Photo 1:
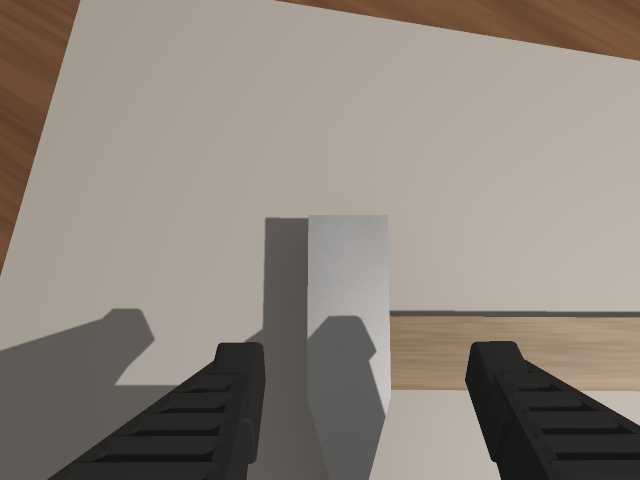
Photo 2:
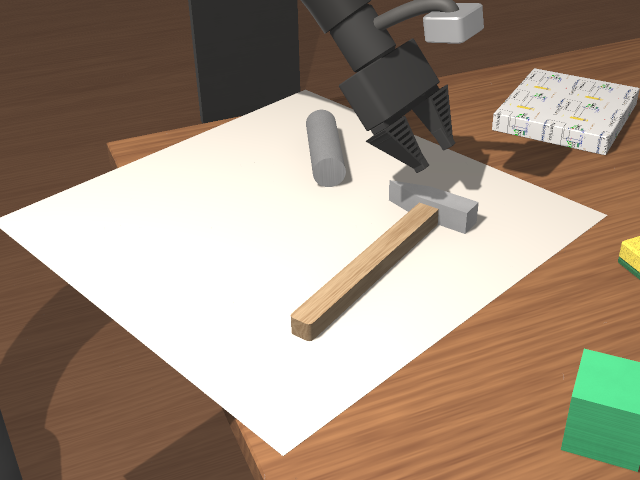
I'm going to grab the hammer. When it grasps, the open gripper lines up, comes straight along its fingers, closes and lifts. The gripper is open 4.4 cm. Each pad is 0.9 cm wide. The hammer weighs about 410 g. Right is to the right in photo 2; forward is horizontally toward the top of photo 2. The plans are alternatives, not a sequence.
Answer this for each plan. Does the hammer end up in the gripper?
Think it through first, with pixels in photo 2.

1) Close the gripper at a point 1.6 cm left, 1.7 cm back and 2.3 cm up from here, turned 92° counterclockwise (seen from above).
Open fingertips: (402, 140) and (444, 151)
Their height above the table: 9.0 cm
Way in: clear.
Between the pads: nothing. They close 10.7 cm to the side of it.
Answer: No.

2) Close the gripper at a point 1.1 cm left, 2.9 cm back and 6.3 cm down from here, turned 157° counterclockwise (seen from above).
Open fingertips: (407, 235) and (442, 221)
Their height above the table: 0.5 cm
Way in: a finger hits the hammer at (465, 213).
Answer: No.

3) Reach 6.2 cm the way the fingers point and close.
Open fingertips: (459, 221) and (479, 201)
Their height above the table: 2.0 cm
Way in: clear.
The fingers overlap it by 1.0 cm from their tips.
Width at the pads: 2.4 cm
Once gripped, the pads press on it head-on.
Weight: about 410 g
Center of mass: (429, 213)
The pads can hold that.
Answer: Yes.

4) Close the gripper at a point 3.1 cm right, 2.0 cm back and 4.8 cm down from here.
Open fingertips: (457, 219) and (477, 200)
Their height above the table: 2.0 cm
Way in: clear.
The fingers overlap it by 1.0 cm from their tips.
Width at the pads: 2.4 cm
Once gripped, the pads press on it head-on.
Weight: about 410 g
Center of mass: (429, 213)
The pads can hold that.
Answer: Yes.

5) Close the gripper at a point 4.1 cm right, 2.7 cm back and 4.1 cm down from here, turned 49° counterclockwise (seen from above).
Open fingertips: (470, 196) and (487, 219)
Their height above the table: 2.7 cm
Way in: a finger hits the hammer at (464, 197).
Answer: No.
